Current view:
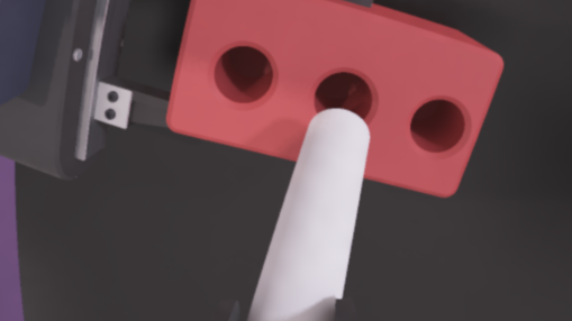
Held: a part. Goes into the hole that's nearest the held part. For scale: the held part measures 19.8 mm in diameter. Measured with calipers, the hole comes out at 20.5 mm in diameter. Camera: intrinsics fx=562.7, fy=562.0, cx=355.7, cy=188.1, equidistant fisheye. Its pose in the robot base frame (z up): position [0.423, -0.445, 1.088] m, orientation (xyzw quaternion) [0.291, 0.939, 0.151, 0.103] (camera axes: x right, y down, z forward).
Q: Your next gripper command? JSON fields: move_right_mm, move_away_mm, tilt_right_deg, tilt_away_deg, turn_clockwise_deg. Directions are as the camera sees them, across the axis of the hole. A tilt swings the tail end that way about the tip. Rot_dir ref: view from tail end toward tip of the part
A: {"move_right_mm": 3.6, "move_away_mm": -5.1, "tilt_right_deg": 14, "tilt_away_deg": -14, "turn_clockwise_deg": 0}

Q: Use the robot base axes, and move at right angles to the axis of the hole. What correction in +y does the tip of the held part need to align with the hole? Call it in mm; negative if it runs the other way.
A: -3.1

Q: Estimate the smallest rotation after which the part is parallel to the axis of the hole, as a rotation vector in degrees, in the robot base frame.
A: [6, -18, 4]

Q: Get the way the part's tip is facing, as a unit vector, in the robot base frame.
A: [-0.21, -0.27, -0.94]

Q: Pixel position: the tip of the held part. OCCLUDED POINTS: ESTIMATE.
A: [339, 133]

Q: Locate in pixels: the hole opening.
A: [343, 102]

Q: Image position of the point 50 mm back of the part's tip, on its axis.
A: [311, 245]

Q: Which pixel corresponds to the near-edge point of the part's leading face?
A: [332, 110]

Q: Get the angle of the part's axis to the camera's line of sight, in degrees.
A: 35.7 degrees

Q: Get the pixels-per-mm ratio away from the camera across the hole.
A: 2.8

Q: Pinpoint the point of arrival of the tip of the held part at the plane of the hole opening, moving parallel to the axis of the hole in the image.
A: [336, 117]

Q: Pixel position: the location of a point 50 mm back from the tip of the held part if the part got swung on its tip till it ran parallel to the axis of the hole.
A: [351, 201]

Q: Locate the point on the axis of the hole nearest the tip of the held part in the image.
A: [347, 116]
